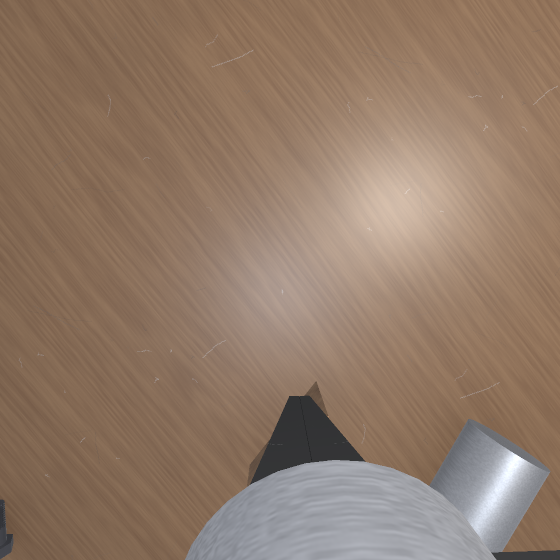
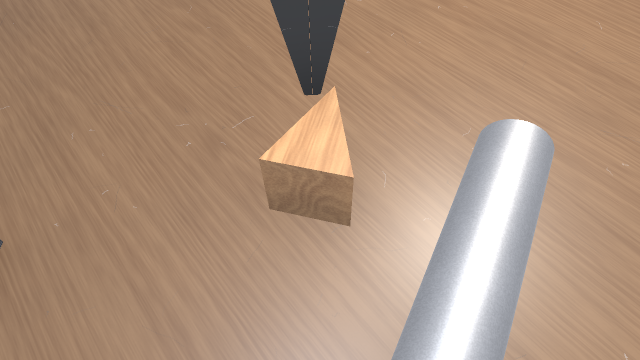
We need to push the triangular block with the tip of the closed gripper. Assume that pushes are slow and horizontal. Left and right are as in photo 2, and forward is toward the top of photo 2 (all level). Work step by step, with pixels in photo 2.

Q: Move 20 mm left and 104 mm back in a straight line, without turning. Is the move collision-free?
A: Path of the gripper's tip: (312, 91) to (263, 257)
Height above the table: 38 mm to 38 mm
After 13 mm, a finger hits the triangular block at (317, 102).
Answer: No
